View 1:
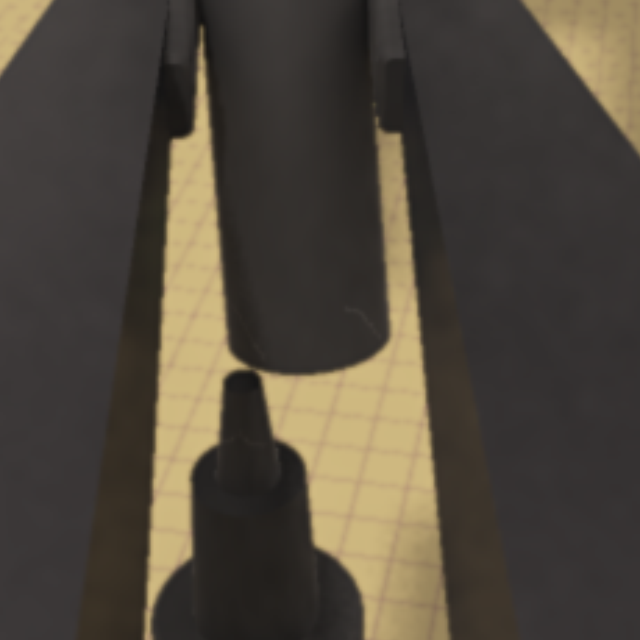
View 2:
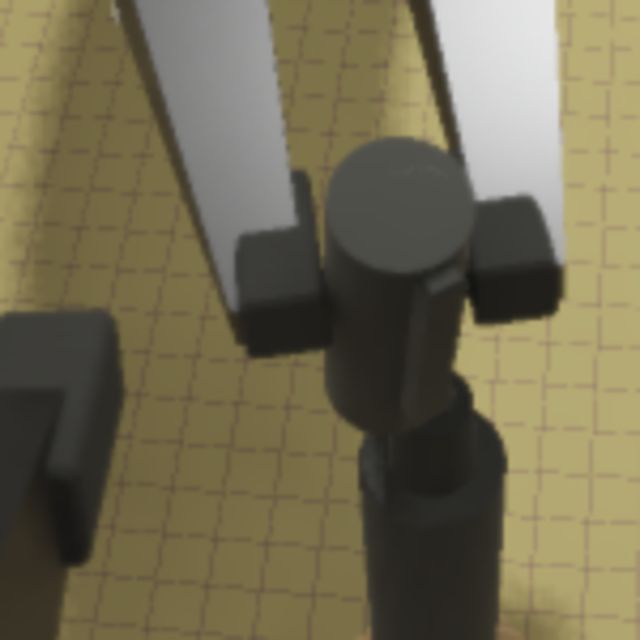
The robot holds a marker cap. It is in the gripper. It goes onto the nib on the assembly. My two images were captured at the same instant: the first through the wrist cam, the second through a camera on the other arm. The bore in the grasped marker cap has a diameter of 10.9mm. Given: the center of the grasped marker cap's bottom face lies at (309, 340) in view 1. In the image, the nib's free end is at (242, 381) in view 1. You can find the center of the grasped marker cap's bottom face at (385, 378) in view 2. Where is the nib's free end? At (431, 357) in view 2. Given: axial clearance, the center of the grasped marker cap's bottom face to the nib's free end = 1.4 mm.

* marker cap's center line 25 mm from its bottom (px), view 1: (285, 28)
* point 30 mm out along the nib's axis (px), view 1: (219, 24)
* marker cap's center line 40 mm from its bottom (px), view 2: (399, 213)
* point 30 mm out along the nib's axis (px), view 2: (429, 184)
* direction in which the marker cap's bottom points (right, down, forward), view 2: [-0.06, 0.44, 0.90]
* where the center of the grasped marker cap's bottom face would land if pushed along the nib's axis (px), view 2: (385, 385)
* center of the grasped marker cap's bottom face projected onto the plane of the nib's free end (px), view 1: (310, 355)
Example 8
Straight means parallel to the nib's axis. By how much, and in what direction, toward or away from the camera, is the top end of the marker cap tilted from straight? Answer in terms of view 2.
11° toward the camera
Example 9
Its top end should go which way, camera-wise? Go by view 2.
Away from the camera.
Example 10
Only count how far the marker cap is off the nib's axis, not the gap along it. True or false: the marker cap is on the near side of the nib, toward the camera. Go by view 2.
True
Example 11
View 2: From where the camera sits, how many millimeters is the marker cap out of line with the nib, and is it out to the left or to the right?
4.9 mm, to the left
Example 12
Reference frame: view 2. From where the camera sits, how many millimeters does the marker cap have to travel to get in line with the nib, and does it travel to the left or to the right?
4.9 mm, to the right
